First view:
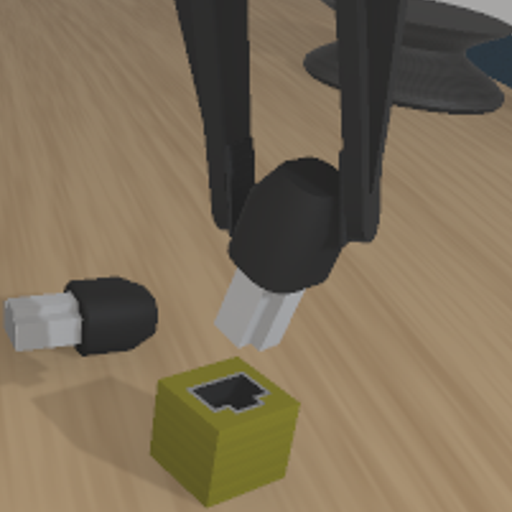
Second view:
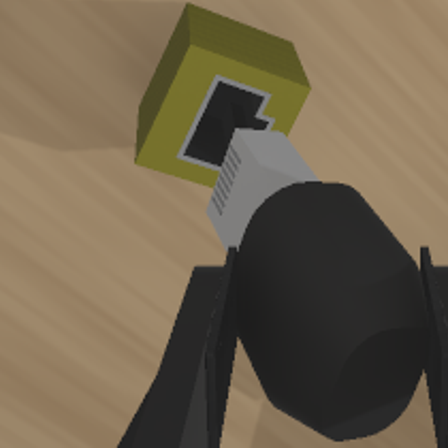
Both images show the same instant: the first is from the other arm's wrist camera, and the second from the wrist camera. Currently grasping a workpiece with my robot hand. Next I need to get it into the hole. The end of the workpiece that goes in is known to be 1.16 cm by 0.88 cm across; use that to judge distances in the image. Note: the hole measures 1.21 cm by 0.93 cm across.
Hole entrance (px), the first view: (229, 391)
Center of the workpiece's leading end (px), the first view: (248, 328)
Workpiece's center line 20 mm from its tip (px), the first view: (288, 240)
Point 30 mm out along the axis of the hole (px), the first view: (251, 241)
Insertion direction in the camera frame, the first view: [-0.06, 0.86, 0.51]
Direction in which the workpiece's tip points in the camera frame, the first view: [-0.23, 0.70, 0.67]
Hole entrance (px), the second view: (224, 125)
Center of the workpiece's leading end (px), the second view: (243, 170)
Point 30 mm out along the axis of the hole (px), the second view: (245, 266)
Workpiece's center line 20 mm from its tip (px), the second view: (314, 282)
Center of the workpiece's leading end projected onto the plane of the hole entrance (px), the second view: (234, 119)
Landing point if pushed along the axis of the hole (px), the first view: (238, 391)

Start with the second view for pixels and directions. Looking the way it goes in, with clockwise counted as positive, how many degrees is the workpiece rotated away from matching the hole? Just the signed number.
-6

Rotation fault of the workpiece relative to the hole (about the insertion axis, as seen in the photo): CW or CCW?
CCW

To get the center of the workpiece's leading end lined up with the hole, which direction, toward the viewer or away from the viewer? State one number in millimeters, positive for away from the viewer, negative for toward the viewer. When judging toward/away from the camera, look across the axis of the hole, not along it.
0.7

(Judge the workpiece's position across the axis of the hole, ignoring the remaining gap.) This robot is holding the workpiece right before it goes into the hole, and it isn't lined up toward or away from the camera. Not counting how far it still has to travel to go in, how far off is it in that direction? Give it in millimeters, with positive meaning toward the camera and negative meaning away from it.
+0.7 mm

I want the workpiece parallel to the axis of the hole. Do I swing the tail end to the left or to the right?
Left

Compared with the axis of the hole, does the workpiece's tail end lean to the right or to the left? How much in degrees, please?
15 degrees right

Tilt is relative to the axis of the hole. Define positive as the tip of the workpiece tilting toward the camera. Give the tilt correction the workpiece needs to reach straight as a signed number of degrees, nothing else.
-7

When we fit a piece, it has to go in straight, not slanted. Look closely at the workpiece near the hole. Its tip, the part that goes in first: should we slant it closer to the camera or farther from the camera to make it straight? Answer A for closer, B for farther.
B
